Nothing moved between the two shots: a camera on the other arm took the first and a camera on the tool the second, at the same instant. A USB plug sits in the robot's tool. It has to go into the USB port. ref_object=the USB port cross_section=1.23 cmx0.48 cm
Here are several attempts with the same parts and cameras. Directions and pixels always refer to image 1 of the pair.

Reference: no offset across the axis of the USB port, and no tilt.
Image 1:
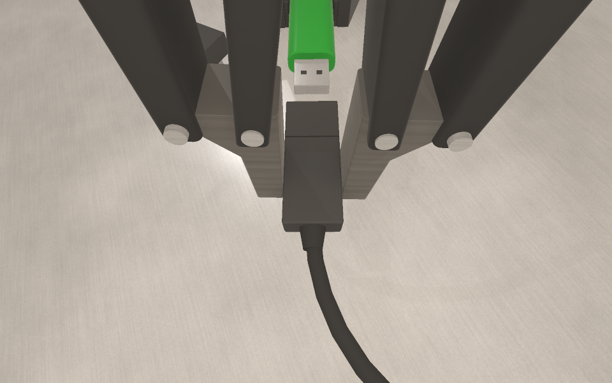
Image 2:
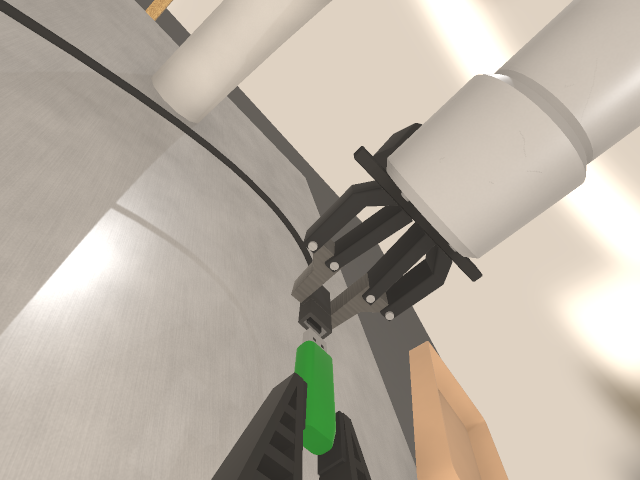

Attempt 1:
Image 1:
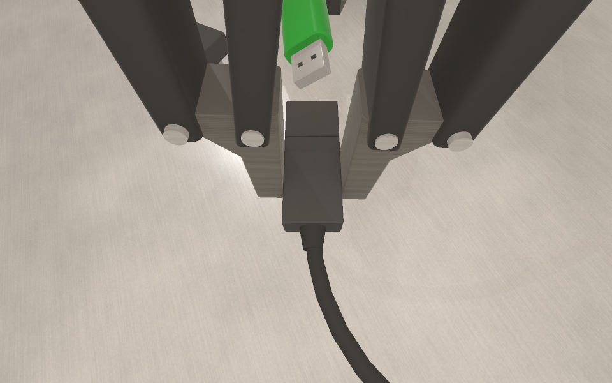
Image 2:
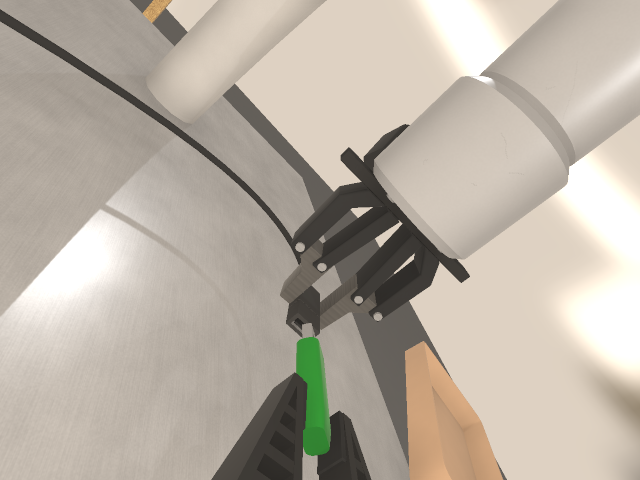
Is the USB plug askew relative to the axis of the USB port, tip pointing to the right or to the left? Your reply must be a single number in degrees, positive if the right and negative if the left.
+5
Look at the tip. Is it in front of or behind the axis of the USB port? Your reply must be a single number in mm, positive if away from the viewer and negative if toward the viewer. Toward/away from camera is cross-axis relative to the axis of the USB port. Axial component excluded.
-5
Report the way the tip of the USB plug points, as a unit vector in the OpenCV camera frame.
[0.09, 0.91, -0.40]

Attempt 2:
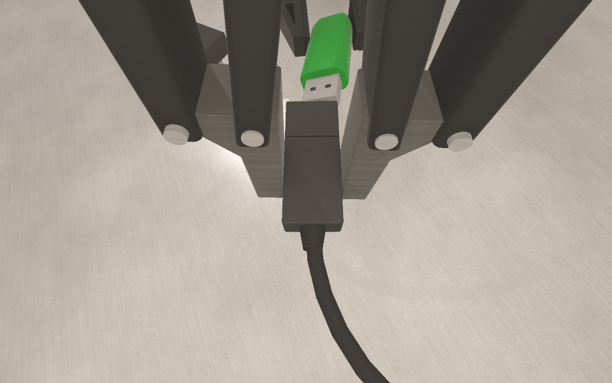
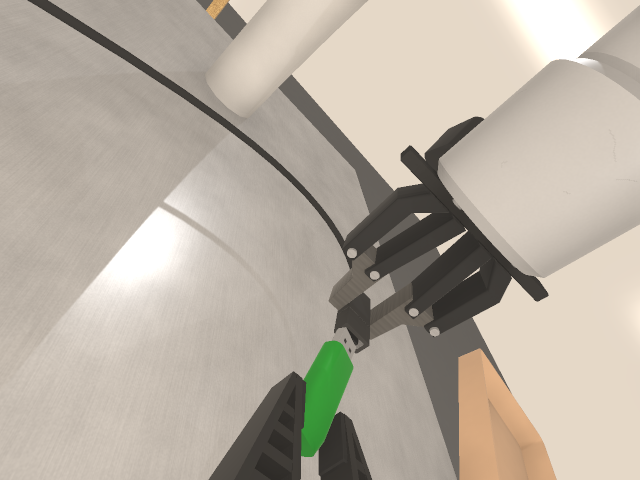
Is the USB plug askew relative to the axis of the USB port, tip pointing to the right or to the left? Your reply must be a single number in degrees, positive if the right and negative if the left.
-7
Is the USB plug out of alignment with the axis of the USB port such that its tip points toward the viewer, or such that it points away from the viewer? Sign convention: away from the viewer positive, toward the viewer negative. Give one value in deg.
-12
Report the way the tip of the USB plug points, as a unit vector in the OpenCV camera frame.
[-0.13, 0.81, -0.57]
